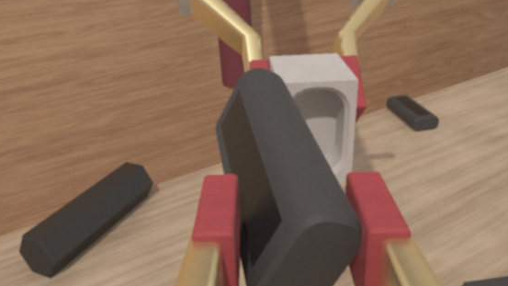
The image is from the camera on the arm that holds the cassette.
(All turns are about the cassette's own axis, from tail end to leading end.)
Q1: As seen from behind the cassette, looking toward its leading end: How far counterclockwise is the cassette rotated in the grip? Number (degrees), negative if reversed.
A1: -28
